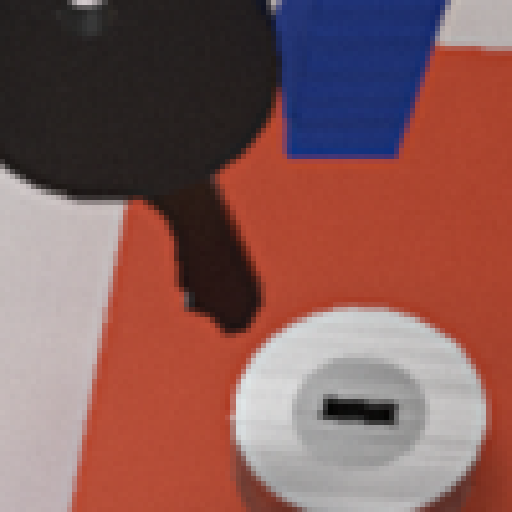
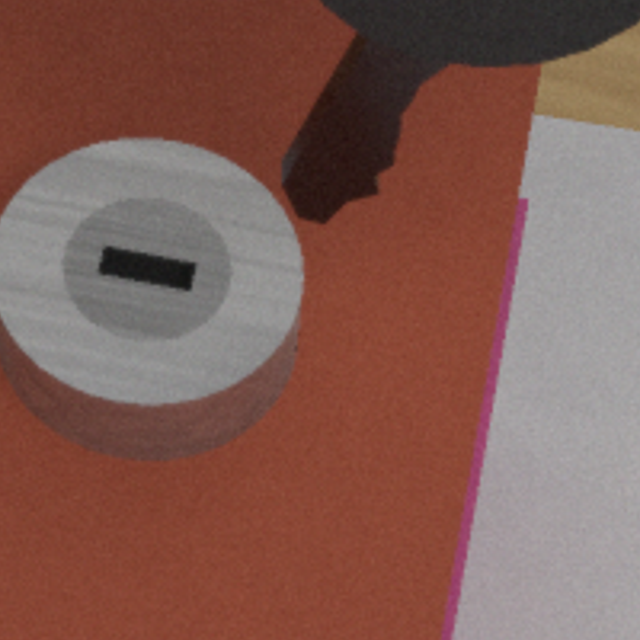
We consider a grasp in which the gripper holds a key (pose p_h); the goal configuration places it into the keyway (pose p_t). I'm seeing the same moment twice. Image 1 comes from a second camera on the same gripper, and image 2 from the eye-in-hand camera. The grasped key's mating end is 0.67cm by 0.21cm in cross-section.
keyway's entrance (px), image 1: [359, 411]
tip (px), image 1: [236, 324]
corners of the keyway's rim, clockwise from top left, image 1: [323, 397], [398, 403], [395, 426], [319, 420]
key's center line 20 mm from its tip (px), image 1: [166, 172]
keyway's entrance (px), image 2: [147, 268]
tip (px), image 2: [311, 208]
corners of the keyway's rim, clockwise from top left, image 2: [104, 245], [197, 263], [190, 292], [97, 273]
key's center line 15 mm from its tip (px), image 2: [392, 78]
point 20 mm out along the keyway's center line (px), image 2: [146, 89]
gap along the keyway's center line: 11.1 mm
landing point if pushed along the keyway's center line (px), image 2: [302, 301]
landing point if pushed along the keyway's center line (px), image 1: [233, 398]
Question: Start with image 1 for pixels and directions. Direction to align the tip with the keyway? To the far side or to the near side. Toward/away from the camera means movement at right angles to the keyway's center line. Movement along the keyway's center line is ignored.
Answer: near side
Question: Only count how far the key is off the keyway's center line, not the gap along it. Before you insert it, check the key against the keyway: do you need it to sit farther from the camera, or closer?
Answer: Closer
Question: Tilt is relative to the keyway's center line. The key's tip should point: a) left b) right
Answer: a
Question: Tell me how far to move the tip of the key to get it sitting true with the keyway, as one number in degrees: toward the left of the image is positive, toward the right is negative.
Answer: 17.4°
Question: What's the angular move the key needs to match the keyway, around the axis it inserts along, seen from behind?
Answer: 10.1 degrees clockwise
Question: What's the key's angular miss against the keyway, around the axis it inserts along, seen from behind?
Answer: 10.1 degrees counterclockwise
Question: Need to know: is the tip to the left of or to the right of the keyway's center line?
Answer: left
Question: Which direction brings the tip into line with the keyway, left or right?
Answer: right
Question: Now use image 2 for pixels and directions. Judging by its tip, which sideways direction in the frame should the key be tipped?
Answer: Right
